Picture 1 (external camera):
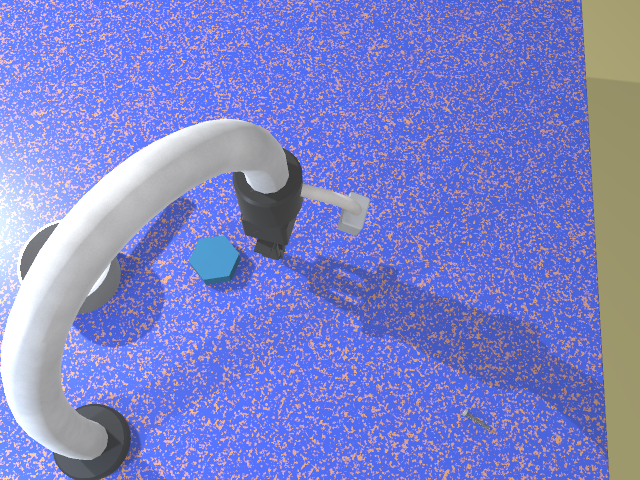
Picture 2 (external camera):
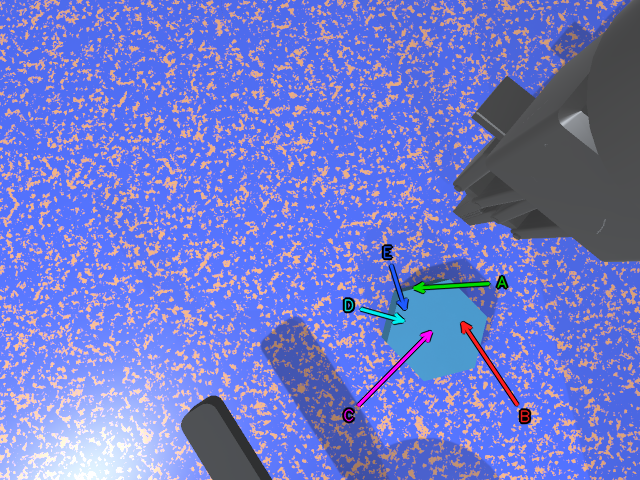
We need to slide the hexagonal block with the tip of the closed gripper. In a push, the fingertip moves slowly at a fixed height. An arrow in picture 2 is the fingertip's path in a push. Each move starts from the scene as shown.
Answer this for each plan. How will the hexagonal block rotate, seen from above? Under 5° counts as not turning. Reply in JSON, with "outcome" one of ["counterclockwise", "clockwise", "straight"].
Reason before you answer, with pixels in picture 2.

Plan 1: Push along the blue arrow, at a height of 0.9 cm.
Center of mass: [432, 327]
Path: [391, 265] to [404, 308]
Looking along the push, its line passes 1.4 cm right of the center of mass.
Pushing on the right turns it counterclockwise.
Answer: {"outcome": "counterclockwise"}

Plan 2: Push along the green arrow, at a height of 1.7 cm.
Center of mass: [432, 327]
Path: [488, 283] to [415, 288]
Looking along the push, its line passes 2.8 cm right of the center of mass.
Pushing on the right turns it counterclockwise.
Answer: {"outcome": "counterclockwise"}
